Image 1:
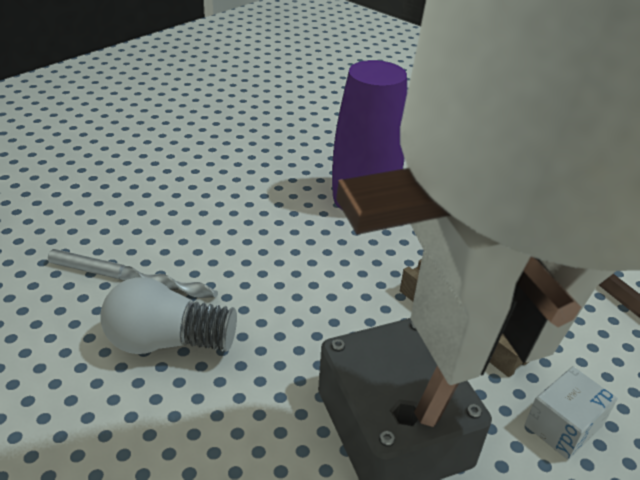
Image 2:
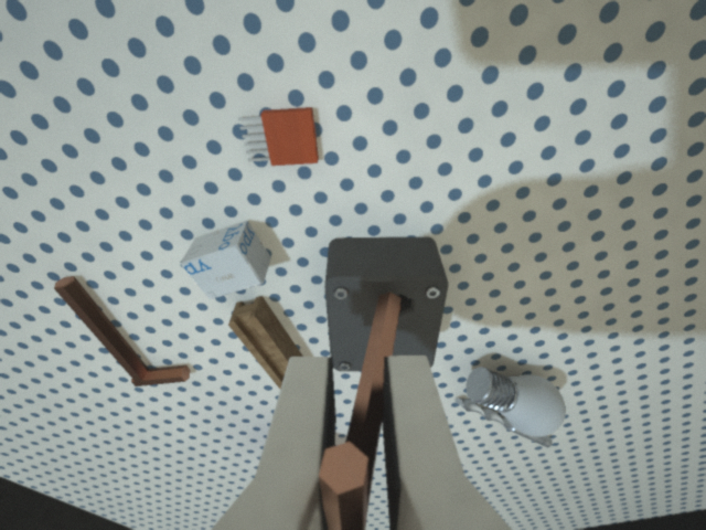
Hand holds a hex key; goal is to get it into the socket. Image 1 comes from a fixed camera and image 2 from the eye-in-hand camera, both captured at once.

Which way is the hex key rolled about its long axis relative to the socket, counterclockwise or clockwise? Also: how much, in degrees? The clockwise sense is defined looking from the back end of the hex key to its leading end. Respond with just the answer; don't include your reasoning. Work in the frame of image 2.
0°
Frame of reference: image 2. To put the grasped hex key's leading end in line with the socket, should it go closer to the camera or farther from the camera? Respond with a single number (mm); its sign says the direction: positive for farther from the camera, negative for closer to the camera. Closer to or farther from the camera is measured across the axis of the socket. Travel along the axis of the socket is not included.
5
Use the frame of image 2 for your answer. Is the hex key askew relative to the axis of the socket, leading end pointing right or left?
Right
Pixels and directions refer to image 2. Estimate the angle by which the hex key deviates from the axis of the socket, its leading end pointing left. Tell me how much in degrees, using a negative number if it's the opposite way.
-12
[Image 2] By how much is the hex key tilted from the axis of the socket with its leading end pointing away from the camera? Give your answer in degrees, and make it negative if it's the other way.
2
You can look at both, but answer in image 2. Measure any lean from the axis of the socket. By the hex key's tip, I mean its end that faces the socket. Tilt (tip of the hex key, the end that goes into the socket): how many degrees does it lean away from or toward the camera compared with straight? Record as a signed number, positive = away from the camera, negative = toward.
2°
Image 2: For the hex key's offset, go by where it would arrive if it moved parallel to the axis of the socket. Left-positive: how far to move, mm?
-3 mm
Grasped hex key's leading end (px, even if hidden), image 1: [426, 417]
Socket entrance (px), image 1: [407, 412]
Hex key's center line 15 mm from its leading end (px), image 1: [443, 384]
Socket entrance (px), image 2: [400, 305]
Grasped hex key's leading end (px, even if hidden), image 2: [389, 300]
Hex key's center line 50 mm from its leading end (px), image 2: [361, 447]
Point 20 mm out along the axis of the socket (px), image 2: [406, 351]
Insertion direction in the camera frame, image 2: [0.00, -0.61, 0.79]
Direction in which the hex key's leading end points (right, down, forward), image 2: [0.21, -0.59, 0.78]
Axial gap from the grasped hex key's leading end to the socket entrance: 2 mm
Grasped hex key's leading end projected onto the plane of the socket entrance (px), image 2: [389, 295]
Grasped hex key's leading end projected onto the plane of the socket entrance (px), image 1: [425, 421]
